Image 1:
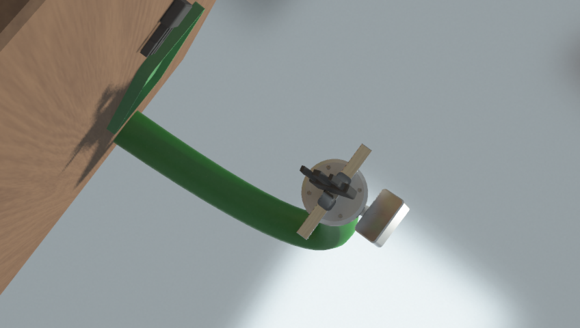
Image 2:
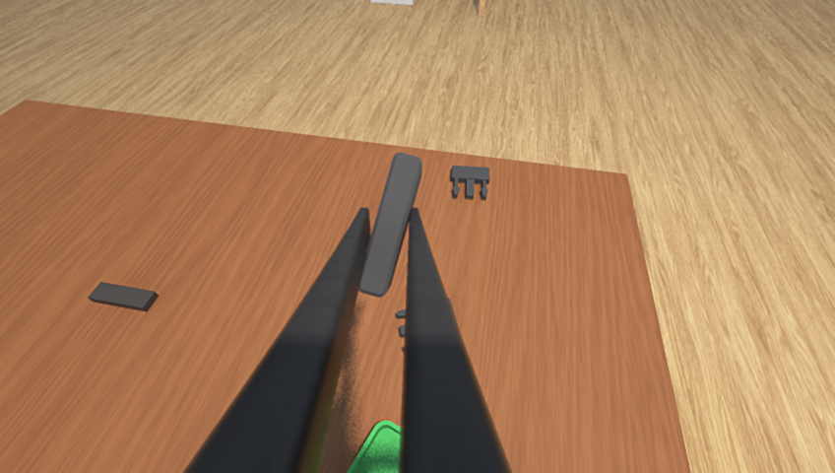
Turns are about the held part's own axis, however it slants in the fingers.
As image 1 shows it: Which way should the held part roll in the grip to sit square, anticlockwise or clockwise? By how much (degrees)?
16° clockwise
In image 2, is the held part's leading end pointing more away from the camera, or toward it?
away
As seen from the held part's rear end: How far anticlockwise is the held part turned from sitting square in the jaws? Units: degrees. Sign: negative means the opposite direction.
-16
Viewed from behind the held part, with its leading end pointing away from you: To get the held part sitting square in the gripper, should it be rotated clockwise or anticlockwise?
anticlockwise
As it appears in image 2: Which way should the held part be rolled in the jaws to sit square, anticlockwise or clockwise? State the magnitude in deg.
16° anticlockwise
